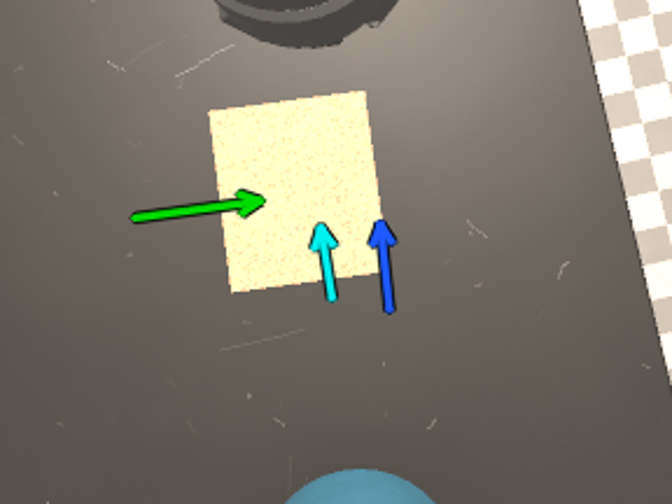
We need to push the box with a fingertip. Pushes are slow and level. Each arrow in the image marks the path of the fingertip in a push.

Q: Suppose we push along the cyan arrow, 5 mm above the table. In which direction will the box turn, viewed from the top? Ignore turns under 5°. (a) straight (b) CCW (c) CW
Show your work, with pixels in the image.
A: The push goes from (332, 298) to (320, 227).
In the image, it goes mostly up.
The center of mass is at (306, 187). Projected to the push's height, it's at (312, 184).
The push's line passes through the center of mass.
Pushing up, through the center of mass, slides it with almost no turn.
Answer: a
